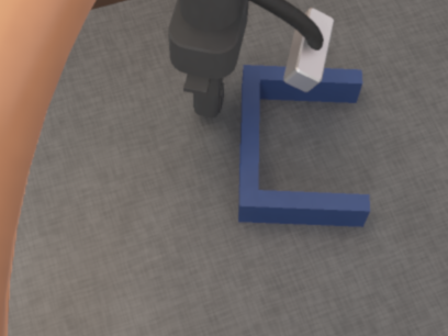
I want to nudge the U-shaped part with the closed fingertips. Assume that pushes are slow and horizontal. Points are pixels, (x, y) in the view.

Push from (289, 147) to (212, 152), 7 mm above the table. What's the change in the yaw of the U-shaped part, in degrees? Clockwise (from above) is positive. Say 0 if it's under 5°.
0
